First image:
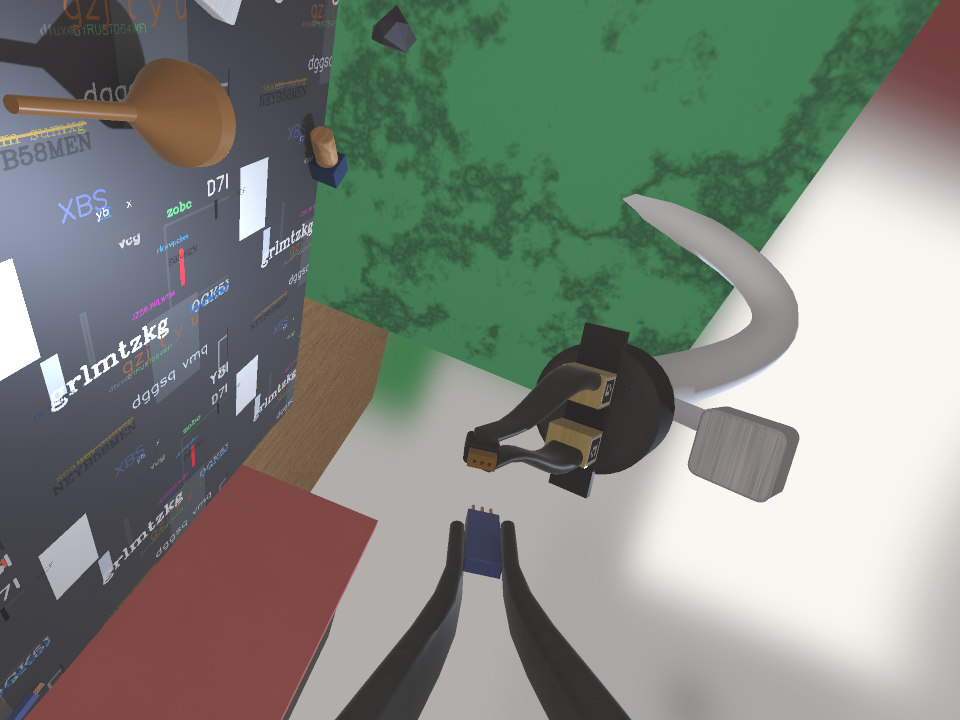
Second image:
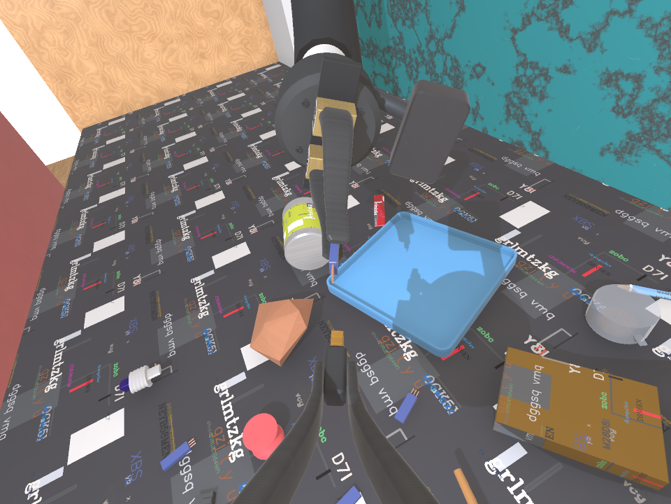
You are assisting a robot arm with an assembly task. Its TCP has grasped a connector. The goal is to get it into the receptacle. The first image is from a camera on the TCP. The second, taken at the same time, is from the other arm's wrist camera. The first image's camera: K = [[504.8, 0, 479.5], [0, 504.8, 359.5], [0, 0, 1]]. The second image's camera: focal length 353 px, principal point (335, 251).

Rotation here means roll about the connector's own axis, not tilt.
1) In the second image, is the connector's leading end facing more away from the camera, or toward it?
Toward
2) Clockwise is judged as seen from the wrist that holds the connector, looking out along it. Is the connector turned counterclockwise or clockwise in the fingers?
Clockwise
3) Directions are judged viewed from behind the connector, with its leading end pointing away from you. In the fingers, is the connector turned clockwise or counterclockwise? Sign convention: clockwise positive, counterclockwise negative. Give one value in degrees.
+13
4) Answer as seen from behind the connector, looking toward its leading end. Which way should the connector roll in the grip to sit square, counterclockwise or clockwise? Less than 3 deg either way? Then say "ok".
Counterclockwise
